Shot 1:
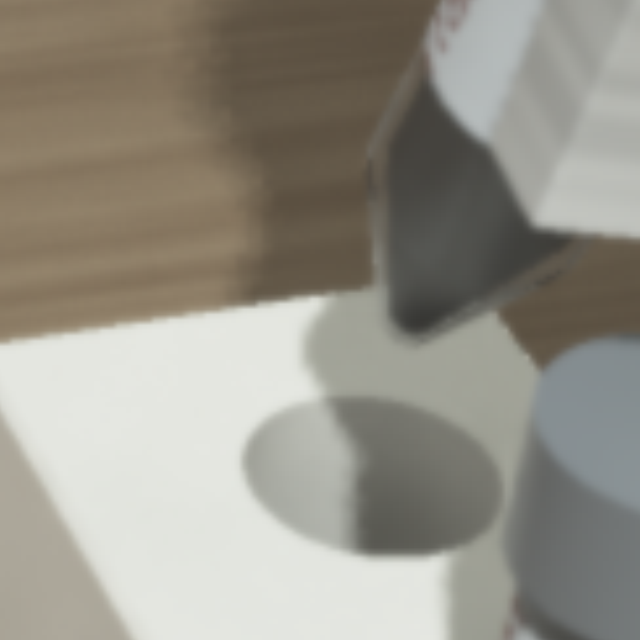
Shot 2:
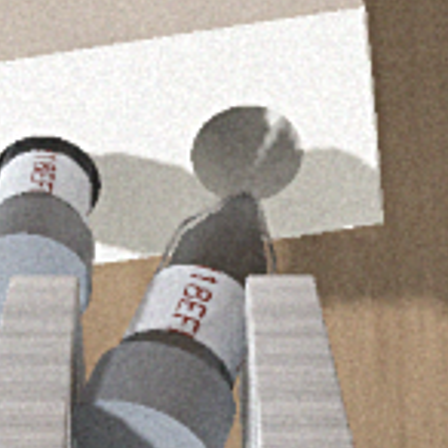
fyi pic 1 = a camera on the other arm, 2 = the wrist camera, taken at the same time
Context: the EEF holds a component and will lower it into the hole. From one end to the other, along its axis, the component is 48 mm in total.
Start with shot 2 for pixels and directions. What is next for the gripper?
Tilt the component's rear end 19 degrees right and 4 degrees towards the camera, pivoting on its tip. Then guide it straight in.
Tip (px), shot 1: (406, 322)
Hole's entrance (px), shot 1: (372, 475)
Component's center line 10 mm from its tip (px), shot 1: (463, 222)
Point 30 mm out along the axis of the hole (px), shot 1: (450, 72)
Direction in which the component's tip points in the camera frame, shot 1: [-0.21, 0.53, 0.82]
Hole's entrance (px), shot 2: (247, 154)
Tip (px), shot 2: (247, 198)
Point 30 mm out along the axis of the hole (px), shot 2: (262, 270)
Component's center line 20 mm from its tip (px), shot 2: (208, 290)
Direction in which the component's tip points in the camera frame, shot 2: [0.30, -0.54, 0.79]
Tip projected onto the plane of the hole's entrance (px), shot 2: (242, 154)
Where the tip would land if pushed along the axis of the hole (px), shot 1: (375, 482)

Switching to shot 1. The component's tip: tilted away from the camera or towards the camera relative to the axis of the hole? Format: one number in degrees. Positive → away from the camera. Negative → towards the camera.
14
